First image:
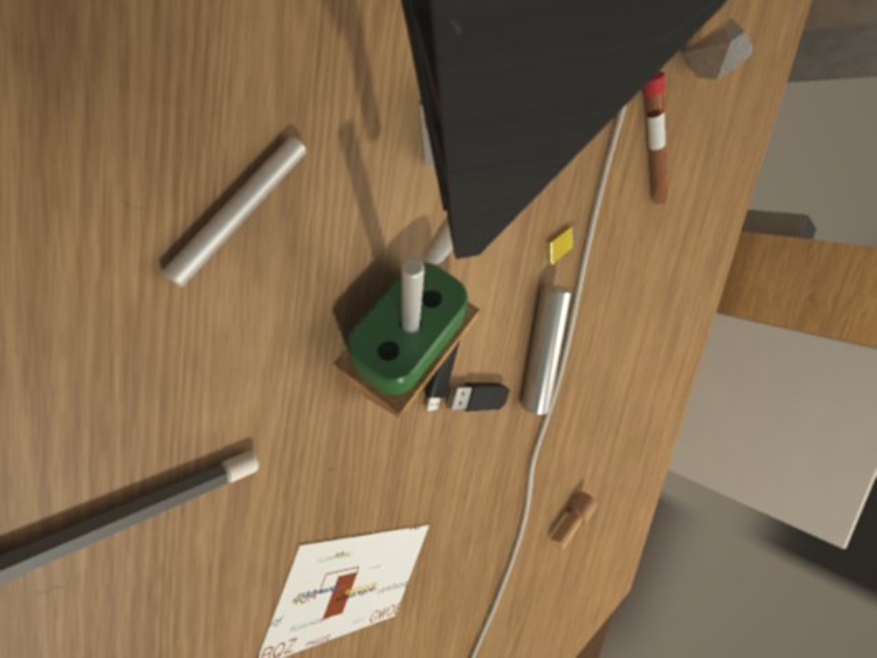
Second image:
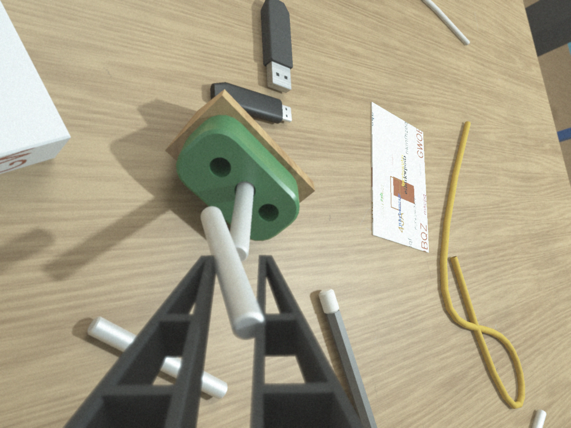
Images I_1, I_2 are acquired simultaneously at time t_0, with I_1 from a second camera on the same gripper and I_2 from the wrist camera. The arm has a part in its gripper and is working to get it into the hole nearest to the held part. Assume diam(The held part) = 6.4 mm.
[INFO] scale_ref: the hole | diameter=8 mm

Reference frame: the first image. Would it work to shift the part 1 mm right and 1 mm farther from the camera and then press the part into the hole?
No. Tilt the part's rear end 10.2° left and 12.3° farther from the camera, pivoting on its tip. Then make that move, and push it straight in.
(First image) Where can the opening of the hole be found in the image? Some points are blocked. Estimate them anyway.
[431, 298]
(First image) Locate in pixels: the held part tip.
[434, 254]
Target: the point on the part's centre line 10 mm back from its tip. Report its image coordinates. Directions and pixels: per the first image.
[442, 243]
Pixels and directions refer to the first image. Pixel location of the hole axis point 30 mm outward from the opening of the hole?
[437, 256]
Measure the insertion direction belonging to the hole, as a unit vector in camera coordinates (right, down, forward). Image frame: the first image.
[-0.07, 0.37, 0.93]
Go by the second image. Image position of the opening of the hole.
[220, 167]
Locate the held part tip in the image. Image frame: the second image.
[211, 215]
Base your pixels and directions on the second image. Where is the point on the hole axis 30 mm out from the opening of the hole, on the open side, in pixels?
[210, 207]
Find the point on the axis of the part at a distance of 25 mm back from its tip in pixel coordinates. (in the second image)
[224, 254]
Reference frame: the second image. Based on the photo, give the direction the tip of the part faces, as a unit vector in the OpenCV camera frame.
[-0.28, -0.40, 0.88]
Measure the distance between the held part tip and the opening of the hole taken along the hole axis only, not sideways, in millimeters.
33
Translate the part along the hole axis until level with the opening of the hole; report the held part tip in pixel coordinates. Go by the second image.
[222, 170]
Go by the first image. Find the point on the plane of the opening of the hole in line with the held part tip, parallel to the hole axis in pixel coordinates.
[428, 300]
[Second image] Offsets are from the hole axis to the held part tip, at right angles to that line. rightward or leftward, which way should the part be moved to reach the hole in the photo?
leftward
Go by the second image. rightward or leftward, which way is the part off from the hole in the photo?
rightward
